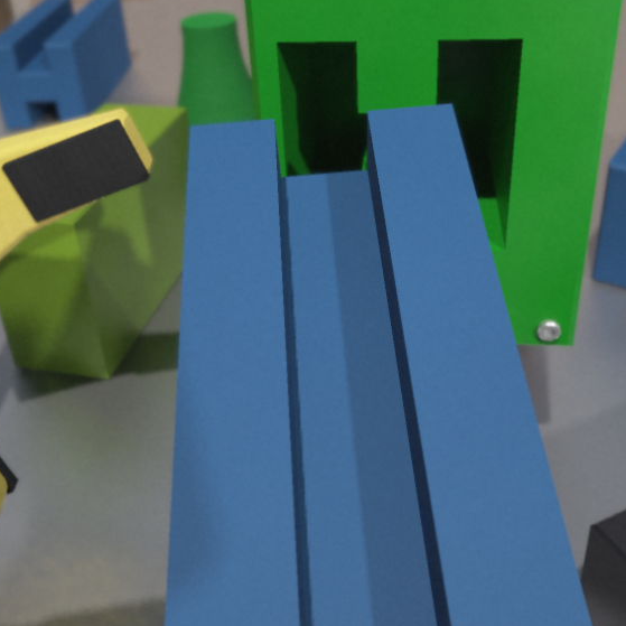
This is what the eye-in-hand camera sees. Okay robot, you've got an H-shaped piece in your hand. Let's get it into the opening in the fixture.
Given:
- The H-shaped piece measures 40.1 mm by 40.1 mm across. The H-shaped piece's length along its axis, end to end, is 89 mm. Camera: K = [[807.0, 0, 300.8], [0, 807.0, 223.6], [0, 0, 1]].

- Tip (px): (325, 197)
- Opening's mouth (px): (396, 151)
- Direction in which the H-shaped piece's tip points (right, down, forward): [-0.06, -0.76, 0.65]
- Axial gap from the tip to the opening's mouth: 10.7 mm
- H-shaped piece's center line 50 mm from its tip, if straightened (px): (282, 395)
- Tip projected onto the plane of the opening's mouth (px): (331, 170)
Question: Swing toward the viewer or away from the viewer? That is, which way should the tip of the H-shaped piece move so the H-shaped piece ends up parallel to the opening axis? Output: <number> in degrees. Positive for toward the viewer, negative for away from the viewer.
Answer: -18
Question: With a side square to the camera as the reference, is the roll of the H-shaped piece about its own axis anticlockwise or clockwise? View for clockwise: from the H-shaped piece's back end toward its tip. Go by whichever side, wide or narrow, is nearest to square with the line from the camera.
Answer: Clockwise
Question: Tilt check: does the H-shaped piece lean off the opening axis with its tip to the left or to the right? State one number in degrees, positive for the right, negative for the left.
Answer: -12
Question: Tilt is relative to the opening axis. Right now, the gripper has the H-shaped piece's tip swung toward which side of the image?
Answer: Left
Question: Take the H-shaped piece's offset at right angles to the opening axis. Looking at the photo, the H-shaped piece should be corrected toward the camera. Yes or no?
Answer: Yes
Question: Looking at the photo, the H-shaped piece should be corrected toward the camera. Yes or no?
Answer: Yes
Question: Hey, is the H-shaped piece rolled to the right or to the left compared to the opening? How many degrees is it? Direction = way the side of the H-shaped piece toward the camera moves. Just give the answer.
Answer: 0 degrees
